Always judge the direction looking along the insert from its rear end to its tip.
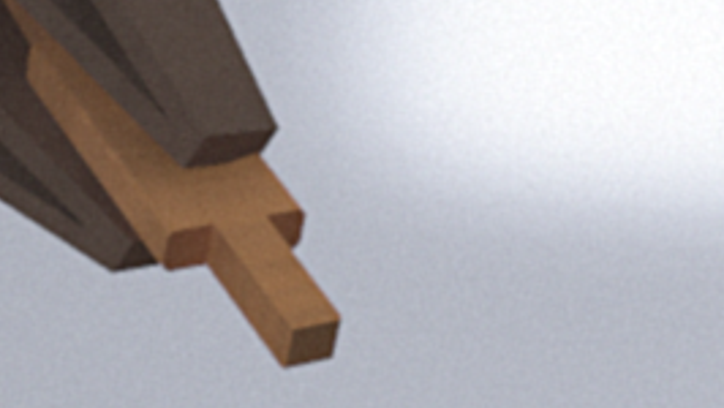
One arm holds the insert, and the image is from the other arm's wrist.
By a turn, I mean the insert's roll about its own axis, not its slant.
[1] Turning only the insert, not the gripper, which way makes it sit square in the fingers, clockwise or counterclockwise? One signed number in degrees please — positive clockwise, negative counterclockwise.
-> -19
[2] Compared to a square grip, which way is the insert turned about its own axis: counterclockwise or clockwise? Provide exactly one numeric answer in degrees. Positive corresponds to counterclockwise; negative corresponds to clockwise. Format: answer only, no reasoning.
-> -19
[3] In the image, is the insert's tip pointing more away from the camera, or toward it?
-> toward
